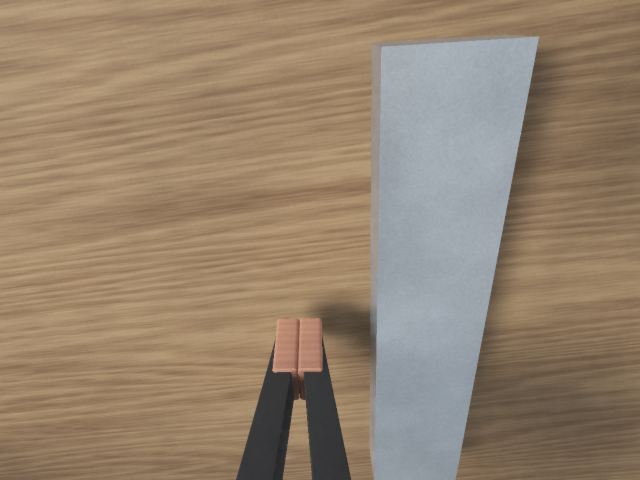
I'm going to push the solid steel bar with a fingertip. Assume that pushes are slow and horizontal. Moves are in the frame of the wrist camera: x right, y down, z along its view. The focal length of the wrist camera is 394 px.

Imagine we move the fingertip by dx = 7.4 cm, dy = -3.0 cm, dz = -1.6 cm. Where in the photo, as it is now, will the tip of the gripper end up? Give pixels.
(511, 257)

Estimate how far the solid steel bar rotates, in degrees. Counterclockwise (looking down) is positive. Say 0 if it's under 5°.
-23

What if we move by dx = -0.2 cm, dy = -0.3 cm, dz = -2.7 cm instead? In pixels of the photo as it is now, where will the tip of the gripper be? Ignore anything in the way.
(291, 345)

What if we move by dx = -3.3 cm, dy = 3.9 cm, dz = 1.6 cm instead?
(226, 416)
